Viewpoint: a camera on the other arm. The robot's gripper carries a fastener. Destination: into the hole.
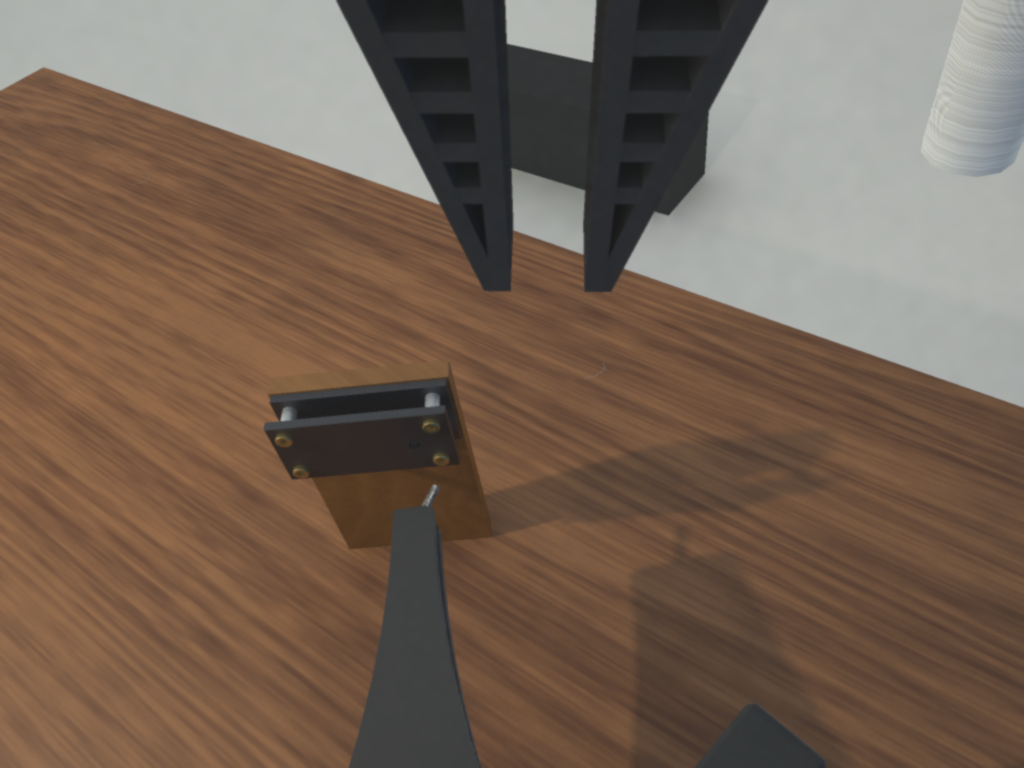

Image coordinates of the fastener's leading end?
x=436, y=487

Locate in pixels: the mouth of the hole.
x=414, y=445

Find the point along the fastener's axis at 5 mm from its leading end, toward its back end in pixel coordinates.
x=430, y=497

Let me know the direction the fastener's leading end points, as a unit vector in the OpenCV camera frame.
[0.33, -0.65, 0.68]

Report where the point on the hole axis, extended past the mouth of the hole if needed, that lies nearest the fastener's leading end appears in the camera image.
x=414, y=454

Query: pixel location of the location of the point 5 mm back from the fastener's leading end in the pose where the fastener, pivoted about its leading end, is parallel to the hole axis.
x=435, y=499

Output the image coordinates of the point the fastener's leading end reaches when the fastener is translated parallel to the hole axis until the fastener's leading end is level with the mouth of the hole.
x=436, y=478

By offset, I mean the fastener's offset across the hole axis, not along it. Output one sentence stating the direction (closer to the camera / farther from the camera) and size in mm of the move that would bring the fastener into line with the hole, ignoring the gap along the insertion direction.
Move it 18.7 mm closer to the camera.

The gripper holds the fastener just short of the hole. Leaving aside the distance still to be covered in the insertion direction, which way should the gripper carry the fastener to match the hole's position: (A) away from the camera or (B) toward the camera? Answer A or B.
B

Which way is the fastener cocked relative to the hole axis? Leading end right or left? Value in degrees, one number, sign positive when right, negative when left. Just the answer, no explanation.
21

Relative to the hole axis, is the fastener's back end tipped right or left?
left

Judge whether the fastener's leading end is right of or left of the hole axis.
right

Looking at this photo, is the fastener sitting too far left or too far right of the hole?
It's sitting too far right.

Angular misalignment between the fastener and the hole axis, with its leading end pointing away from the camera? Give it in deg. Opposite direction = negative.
2
